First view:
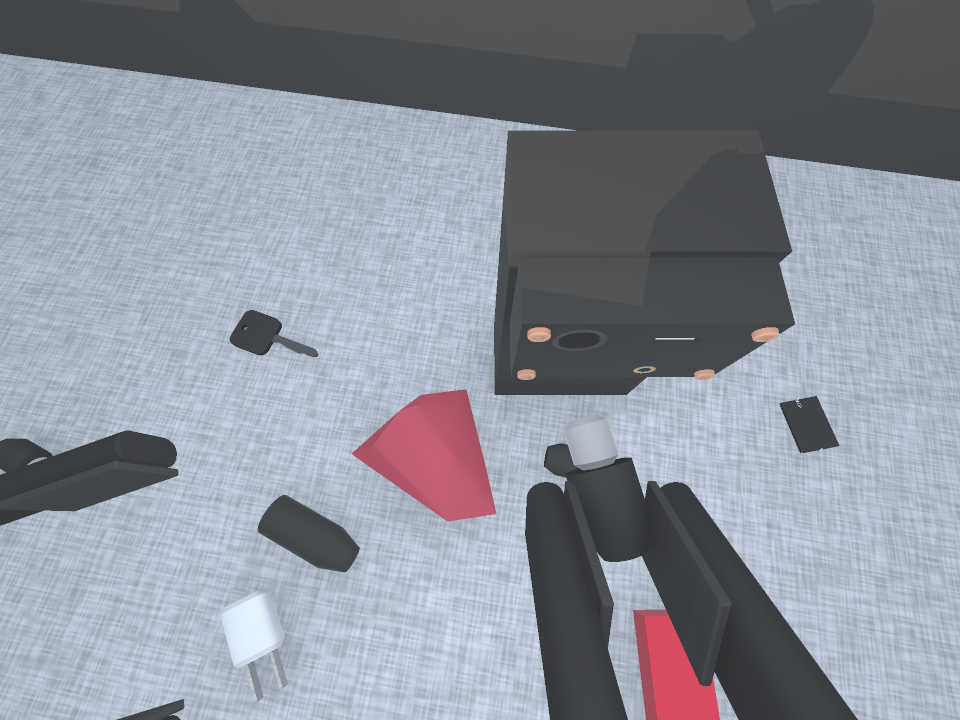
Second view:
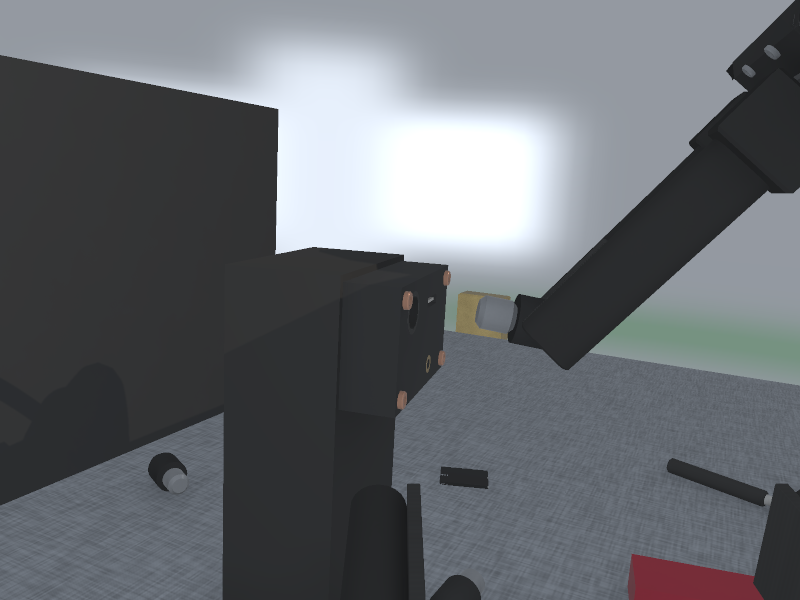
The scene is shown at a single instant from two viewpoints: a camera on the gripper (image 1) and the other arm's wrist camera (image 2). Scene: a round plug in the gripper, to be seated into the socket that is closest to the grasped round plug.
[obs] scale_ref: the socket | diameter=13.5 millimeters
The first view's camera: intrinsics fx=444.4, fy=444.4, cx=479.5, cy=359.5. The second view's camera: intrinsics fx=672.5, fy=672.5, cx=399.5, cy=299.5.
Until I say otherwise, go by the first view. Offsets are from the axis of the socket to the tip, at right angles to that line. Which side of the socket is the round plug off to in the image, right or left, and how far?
Left, 0.6 mm

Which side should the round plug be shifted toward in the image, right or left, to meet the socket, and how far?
Right, 0.6 mm

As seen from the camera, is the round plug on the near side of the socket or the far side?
near

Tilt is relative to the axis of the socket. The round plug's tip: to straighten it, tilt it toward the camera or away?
Away, by 12°.

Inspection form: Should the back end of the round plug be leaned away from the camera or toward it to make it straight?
The back end should be leaned 12° toward the camera.

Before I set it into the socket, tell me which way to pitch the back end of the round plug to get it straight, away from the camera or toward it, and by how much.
Toward the camera by 12°

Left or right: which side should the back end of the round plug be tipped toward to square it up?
Left

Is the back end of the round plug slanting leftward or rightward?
It slants rightward.
